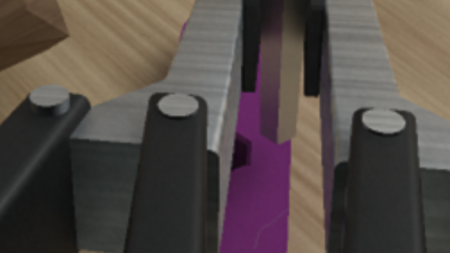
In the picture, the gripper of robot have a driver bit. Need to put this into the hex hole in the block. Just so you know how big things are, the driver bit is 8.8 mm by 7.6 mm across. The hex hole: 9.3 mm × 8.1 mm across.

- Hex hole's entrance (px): (229, 151)
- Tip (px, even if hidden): (278, 127)
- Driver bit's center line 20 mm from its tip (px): (280, 81)
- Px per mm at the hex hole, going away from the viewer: 4.2
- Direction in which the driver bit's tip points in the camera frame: [0.10, 0.62, 0.78]
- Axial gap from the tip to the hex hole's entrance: 8.0 mm
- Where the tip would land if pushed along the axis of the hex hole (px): (275, 142)
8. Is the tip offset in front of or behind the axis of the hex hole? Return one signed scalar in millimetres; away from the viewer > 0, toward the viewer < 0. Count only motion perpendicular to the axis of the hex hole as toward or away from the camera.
3.4
